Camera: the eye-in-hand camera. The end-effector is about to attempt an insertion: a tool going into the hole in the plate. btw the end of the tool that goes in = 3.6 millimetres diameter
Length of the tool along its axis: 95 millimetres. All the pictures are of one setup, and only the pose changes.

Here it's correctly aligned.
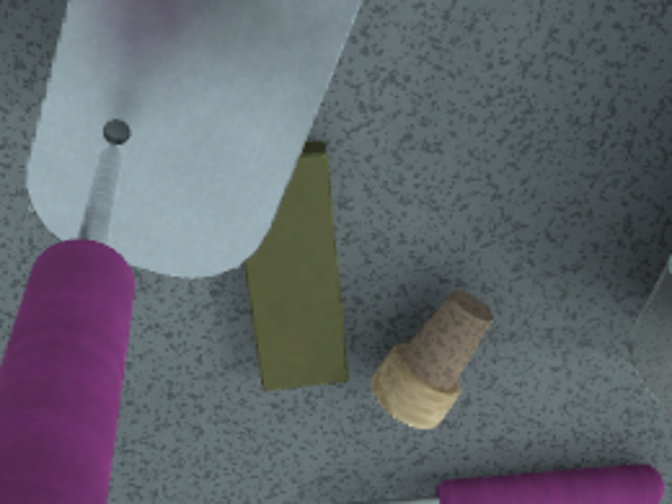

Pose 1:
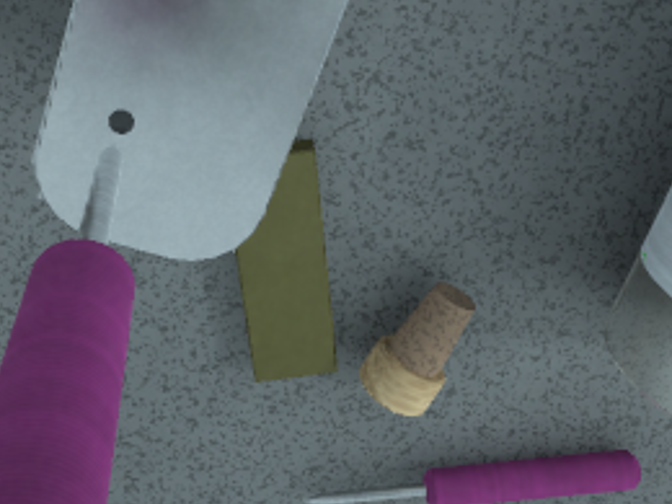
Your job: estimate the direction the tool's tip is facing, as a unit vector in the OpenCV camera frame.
[0.00, -0.46, 0.89]

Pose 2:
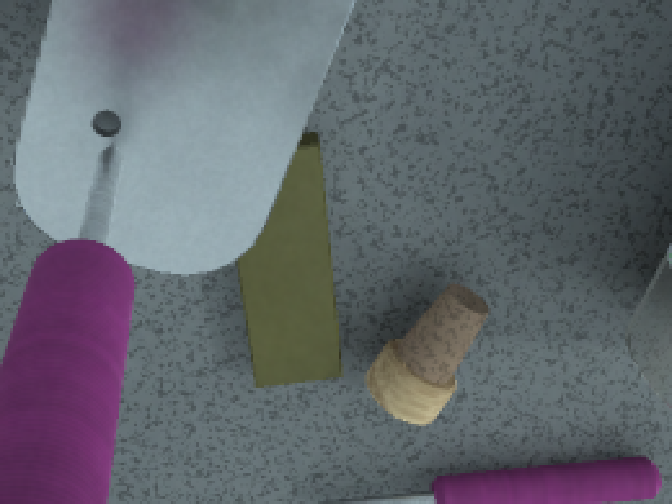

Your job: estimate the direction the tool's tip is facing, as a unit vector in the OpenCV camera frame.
[0.00, -0.46, 0.89]

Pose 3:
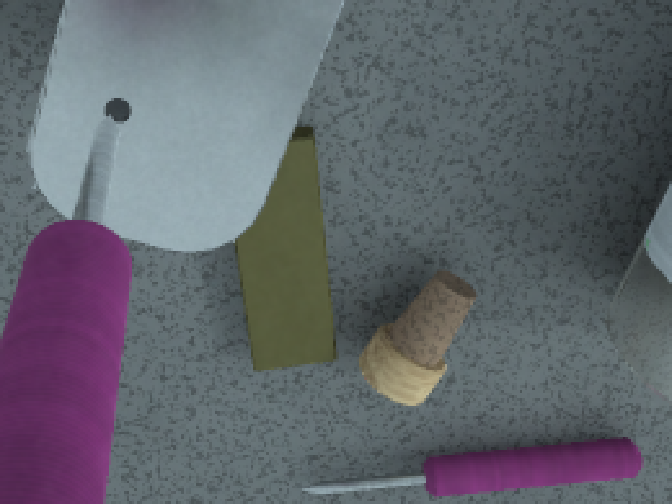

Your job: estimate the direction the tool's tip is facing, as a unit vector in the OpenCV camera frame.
[-0.01, -0.50, 0.87]

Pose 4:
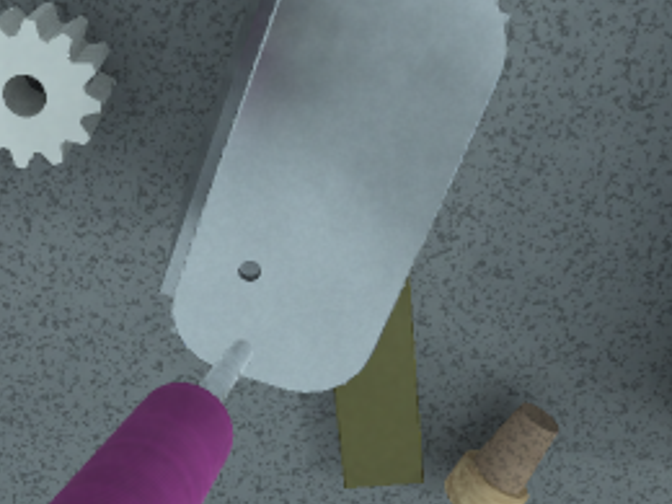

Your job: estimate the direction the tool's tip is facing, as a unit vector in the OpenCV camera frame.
[0.22, -0.13, 0.97]

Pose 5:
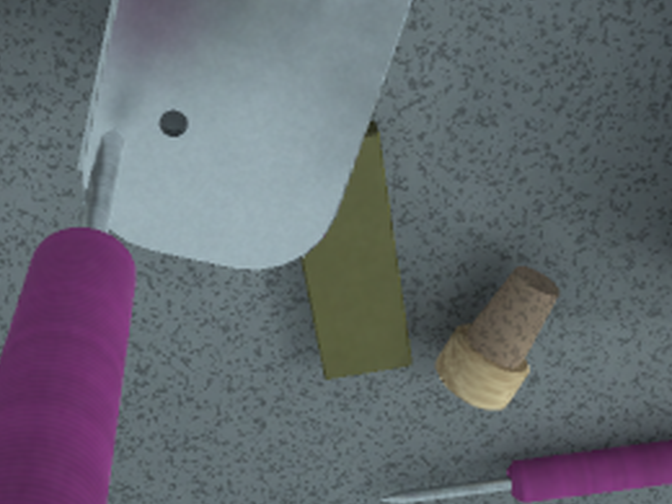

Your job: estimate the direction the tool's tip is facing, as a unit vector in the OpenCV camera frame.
[0.00, -0.48, 0.88]

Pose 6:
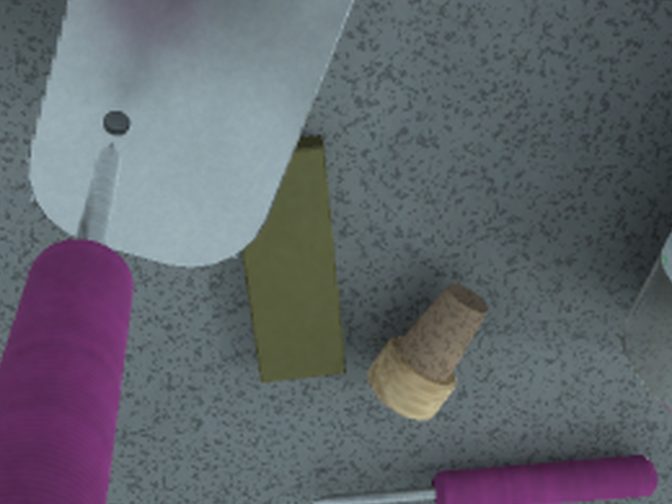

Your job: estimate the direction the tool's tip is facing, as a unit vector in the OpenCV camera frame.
[0.00, -0.46, 0.89]
